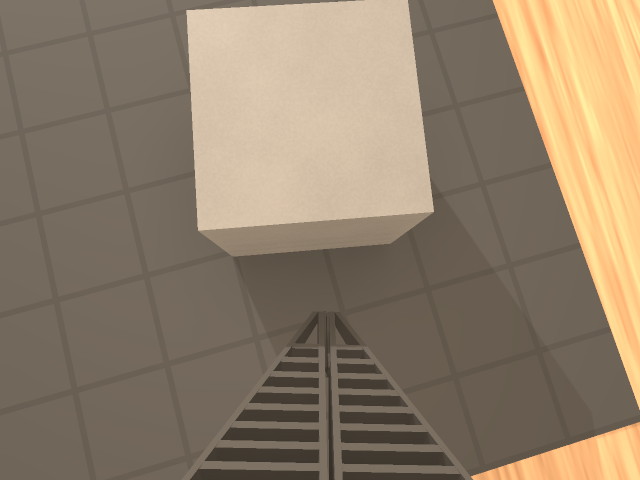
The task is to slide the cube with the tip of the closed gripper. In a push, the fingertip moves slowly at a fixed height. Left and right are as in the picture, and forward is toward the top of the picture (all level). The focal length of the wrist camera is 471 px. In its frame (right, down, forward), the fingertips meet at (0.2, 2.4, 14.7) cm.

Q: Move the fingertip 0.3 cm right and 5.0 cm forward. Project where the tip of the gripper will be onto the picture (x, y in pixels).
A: (333, 162)

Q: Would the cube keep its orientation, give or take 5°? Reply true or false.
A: false

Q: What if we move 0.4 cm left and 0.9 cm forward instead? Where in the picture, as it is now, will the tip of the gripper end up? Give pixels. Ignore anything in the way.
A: (312, 288)
